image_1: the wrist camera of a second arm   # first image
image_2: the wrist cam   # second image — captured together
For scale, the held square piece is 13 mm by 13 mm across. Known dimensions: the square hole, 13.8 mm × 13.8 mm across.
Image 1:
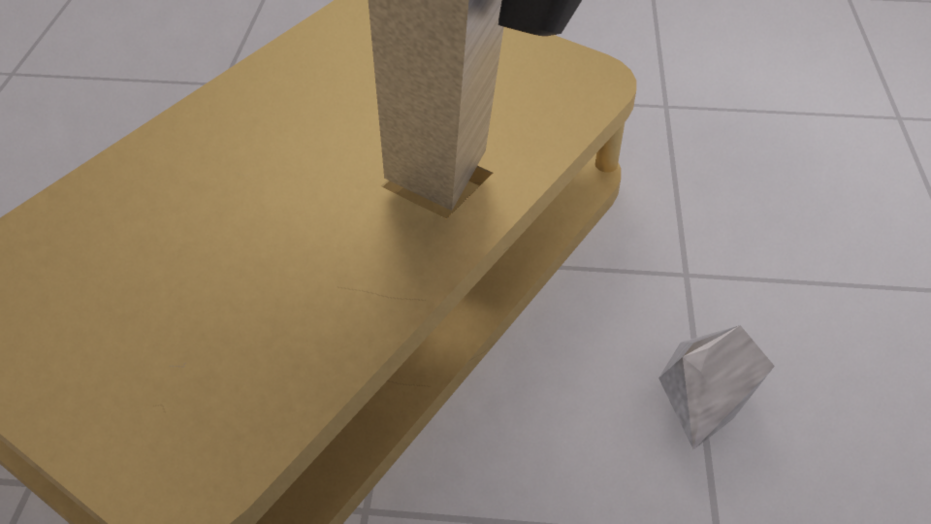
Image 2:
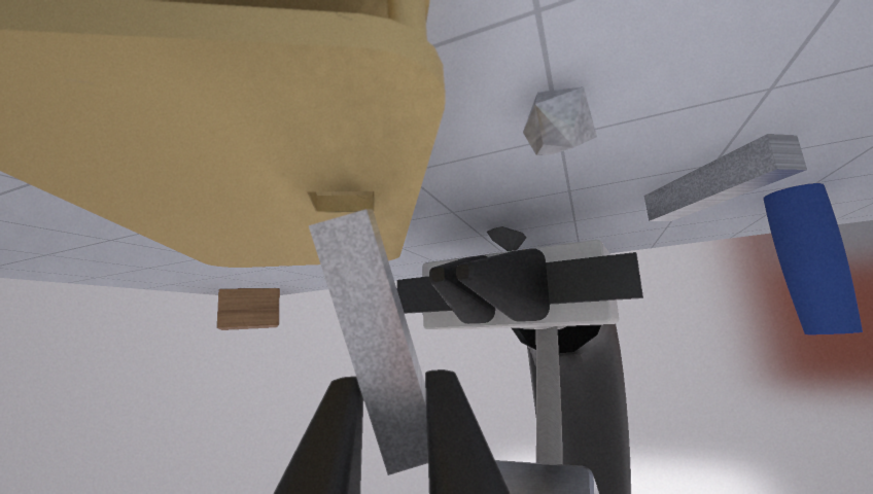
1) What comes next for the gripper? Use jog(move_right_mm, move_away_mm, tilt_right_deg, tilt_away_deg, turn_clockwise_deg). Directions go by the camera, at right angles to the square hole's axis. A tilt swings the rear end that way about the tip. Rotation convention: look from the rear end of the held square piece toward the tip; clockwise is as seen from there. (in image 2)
jog(0.2, -0.2, -16, -15, 9)

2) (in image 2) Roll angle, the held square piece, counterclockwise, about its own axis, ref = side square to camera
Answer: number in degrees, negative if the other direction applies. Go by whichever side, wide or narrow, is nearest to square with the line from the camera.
10.1

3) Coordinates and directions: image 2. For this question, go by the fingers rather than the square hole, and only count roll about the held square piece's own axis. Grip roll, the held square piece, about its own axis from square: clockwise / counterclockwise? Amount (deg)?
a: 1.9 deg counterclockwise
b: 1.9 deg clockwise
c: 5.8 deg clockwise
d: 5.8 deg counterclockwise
b
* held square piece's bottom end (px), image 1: (435, 164)
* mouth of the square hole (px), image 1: (437, 179)
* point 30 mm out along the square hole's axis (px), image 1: (431, 29)
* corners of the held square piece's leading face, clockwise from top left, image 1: (419, 119), (485, 150), (451, 210), (384, 178)
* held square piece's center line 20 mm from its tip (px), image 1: (437, 102)
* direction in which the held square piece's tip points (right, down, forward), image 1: [-0.05, 0.36, 0.93]
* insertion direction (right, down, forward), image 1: [0.00, 0.68, 0.74]
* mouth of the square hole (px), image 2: (343, 202)
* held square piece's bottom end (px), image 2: (343, 217)
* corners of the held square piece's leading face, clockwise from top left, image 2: (308, 225), (366, 209), (373, 209), (322, 224)
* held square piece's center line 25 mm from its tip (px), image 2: (374, 317)
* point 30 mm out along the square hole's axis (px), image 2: (345, 332)
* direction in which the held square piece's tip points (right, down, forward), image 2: [-0.27, -0.96, -0.10]
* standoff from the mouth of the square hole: 3.5 mm
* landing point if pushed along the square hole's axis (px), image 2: (342, 202)
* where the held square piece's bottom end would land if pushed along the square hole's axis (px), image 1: (436, 179)
